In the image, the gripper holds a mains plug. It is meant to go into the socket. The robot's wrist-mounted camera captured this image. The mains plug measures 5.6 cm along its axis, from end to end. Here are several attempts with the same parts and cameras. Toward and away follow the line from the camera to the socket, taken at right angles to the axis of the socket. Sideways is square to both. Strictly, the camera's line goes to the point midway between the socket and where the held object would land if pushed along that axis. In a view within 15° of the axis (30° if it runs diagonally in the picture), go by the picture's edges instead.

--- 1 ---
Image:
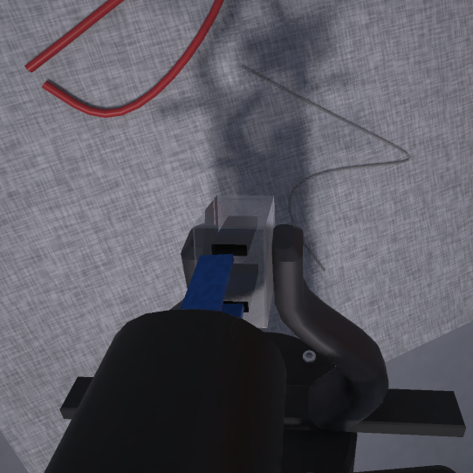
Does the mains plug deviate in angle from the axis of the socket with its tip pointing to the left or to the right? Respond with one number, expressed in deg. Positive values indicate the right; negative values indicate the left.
-6
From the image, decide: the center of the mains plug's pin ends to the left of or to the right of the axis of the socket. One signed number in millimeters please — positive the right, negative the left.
-1.1
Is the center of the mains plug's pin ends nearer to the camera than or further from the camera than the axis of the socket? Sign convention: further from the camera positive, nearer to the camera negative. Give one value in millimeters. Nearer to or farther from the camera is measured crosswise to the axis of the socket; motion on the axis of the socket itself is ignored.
-1.4
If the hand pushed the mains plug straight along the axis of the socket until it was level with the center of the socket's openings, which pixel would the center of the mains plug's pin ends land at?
(227, 271)

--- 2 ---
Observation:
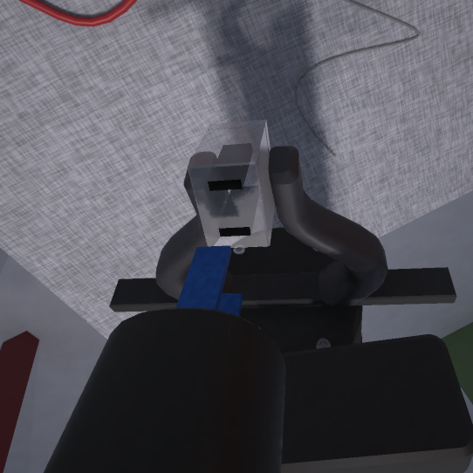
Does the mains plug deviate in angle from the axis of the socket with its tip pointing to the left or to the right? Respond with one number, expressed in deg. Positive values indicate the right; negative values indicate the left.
-1
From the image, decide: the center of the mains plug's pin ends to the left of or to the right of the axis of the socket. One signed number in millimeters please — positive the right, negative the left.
1.7
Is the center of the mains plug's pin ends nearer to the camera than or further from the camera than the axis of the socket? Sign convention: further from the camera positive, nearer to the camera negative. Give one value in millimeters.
3.3
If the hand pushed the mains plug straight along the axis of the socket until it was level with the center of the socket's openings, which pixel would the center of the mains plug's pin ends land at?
(234, 222)

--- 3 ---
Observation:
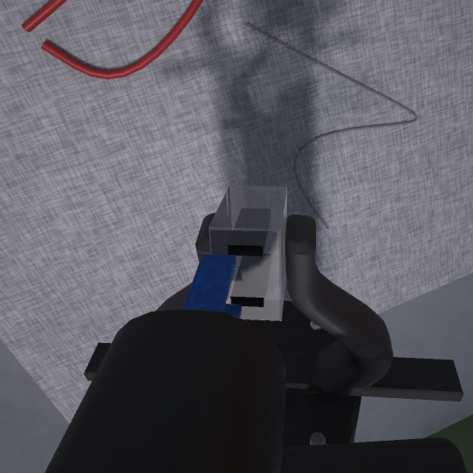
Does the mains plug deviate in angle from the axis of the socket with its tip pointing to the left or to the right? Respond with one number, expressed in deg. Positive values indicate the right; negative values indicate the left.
-3
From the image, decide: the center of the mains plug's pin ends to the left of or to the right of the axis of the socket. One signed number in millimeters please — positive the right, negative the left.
-4.2
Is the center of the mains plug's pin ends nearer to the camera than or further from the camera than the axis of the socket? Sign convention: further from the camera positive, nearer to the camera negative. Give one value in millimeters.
-1.8
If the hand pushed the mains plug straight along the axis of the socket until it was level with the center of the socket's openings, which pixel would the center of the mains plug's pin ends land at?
(229, 264)

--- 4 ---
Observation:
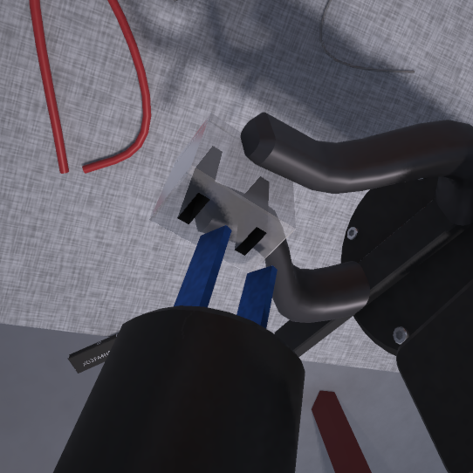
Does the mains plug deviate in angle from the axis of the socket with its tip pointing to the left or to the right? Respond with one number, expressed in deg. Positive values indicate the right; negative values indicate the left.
7
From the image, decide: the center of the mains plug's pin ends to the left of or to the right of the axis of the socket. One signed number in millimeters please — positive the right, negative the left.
3.9
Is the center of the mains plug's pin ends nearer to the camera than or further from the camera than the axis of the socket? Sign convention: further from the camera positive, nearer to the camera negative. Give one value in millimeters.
2.2
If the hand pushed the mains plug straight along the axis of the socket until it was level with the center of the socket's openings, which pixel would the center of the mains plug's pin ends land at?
(242, 237)

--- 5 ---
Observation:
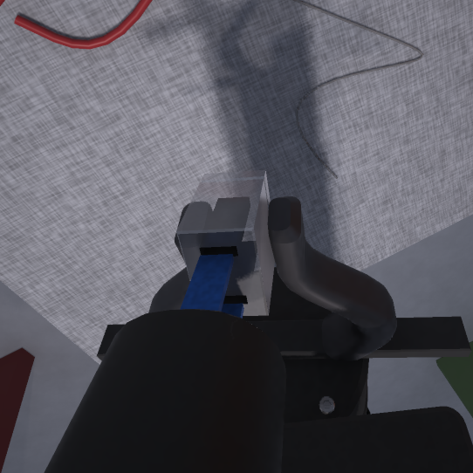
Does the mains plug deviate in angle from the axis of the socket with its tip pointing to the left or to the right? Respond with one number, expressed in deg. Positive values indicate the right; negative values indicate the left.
0
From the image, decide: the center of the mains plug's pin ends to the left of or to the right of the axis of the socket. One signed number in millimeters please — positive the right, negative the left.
0.0
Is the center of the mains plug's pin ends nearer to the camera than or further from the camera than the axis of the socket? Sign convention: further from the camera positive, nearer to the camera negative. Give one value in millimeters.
0.0
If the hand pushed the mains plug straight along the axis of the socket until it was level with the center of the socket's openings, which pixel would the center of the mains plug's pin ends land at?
(224, 276)

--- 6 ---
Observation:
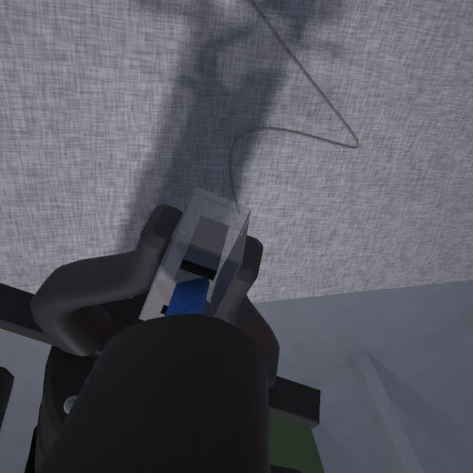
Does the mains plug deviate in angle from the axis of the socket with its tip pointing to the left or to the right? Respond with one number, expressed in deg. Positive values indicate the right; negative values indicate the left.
-1
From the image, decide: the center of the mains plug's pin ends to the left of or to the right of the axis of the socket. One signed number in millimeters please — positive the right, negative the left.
3.6
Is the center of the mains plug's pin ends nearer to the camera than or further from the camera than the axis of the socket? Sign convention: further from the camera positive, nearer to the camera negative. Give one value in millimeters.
0.9
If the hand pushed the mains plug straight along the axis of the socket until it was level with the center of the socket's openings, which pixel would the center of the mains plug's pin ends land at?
(203, 300)

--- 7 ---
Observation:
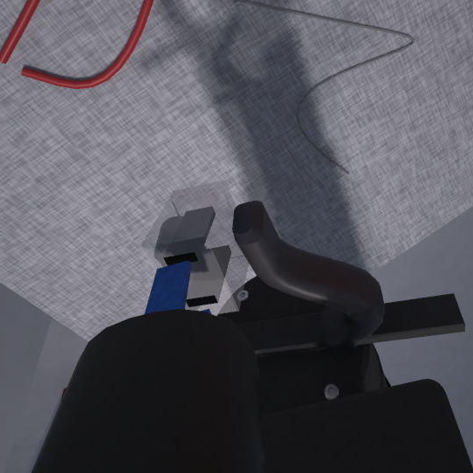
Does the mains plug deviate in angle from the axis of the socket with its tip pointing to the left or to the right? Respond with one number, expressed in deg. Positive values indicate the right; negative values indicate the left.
-8
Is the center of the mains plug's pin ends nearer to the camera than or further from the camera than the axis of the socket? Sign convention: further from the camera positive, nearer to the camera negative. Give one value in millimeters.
-5.2
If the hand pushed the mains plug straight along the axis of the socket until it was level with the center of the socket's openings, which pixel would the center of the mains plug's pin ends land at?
(195, 263)

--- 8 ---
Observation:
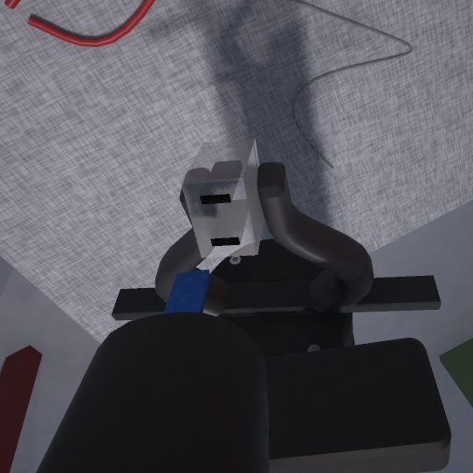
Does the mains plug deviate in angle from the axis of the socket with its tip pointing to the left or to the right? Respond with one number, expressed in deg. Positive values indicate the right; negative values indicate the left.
-4
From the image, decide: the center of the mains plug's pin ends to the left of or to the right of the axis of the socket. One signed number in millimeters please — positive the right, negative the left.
1.1
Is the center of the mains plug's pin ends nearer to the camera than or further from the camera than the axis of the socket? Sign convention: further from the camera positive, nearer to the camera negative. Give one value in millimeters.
4.1
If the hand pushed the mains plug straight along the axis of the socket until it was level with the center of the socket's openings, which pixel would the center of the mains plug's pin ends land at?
(220, 234)
